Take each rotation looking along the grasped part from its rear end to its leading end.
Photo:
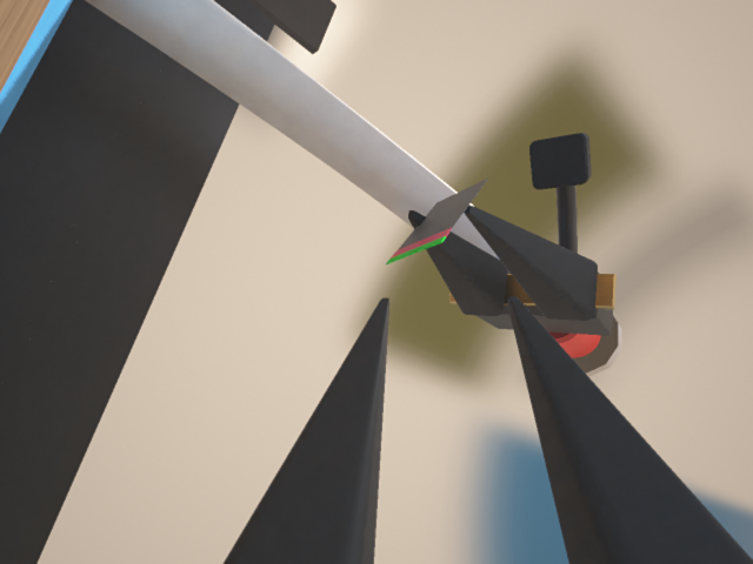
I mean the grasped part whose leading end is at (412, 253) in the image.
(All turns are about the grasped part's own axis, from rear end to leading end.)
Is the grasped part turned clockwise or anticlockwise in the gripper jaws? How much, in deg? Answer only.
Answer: clockwise, 18°
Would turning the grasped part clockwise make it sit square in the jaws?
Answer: no
